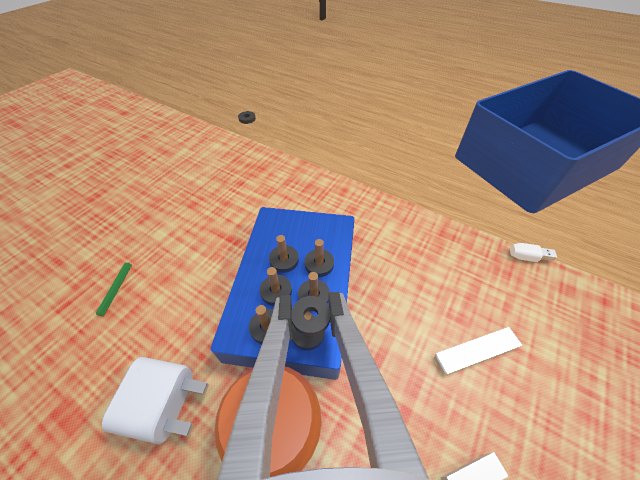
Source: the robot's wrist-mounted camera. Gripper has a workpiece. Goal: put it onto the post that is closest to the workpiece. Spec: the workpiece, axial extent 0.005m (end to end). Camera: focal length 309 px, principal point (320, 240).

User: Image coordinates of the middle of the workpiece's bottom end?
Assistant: (311, 317)
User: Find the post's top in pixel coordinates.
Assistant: (306, 315)
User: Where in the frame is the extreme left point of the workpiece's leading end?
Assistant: (291, 319)
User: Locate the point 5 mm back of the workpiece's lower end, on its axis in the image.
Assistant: (310, 313)
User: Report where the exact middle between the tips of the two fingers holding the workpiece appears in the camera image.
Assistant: (310, 304)
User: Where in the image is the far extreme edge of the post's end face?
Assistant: (305, 310)
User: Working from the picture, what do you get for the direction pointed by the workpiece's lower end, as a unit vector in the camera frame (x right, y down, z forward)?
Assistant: [0.00, 0.62, 0.79]
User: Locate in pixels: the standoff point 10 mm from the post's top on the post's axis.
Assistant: (305, 307)
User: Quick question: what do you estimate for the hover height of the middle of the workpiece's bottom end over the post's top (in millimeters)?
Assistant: 1.3 mm
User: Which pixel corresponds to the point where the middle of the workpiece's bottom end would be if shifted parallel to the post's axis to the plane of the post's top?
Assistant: (311, 318)
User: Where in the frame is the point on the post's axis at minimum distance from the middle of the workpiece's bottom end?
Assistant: (306, 314)
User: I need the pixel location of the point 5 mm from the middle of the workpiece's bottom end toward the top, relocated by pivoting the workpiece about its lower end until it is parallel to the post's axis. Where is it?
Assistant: (310, 313)
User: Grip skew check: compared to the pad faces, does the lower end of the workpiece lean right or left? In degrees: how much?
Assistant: 0°
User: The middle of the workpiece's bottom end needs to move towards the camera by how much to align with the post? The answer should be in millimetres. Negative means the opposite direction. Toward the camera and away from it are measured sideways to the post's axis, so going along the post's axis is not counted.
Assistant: -1.9
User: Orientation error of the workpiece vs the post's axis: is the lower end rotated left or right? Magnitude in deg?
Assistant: 0°
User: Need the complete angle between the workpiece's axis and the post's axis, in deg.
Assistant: 0°
